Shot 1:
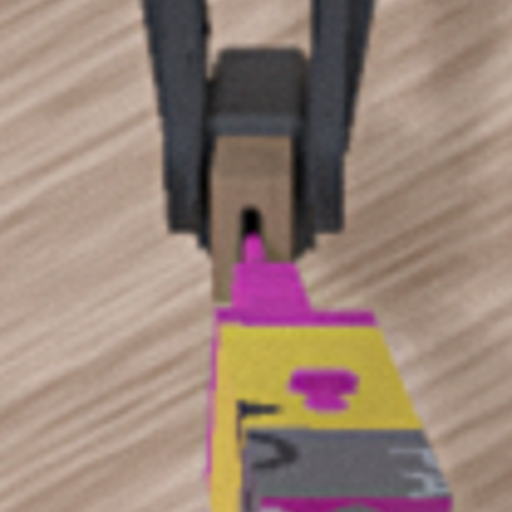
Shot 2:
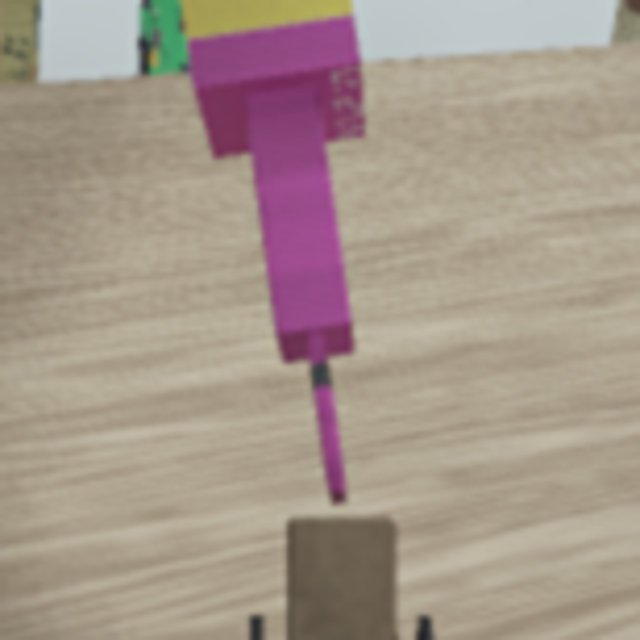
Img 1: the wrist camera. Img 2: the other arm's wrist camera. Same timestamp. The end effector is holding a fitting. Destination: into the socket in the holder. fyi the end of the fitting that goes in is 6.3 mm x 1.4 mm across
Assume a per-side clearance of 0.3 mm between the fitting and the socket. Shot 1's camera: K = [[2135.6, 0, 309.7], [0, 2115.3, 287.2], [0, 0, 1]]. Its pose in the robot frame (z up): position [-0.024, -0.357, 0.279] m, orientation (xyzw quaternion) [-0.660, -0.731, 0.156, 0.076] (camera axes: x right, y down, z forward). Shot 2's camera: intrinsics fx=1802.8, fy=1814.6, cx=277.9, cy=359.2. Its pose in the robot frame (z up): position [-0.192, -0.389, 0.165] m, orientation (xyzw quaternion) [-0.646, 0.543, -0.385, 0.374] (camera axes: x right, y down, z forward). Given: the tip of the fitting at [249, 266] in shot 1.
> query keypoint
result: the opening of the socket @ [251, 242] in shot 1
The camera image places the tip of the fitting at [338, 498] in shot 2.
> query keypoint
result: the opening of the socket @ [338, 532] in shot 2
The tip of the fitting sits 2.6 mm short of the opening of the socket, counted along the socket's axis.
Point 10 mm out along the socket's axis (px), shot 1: [247, 285]
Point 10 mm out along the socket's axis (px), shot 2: [337, 388]
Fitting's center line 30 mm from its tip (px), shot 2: [280, 91]
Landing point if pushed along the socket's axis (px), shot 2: [338, 536]
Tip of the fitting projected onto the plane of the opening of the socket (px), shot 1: [250, 255]
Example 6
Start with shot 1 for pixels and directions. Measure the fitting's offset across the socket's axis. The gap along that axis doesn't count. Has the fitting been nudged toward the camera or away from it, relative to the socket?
Away from it
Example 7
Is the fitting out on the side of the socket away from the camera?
Yes
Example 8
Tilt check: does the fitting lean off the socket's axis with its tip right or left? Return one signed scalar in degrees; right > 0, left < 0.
-7
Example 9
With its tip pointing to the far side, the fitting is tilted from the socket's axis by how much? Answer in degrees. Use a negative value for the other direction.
+2
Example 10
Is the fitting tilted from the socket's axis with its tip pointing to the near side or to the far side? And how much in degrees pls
Far side, 2°
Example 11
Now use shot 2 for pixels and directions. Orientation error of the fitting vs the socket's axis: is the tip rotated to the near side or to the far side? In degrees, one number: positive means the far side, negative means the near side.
+2
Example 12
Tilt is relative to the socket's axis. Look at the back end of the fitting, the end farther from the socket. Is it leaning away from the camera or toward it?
Toward it
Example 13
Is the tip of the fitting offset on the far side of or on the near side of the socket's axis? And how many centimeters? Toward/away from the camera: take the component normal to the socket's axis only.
Far side, 0.13 cm
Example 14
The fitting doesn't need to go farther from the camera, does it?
No, it doesn't.
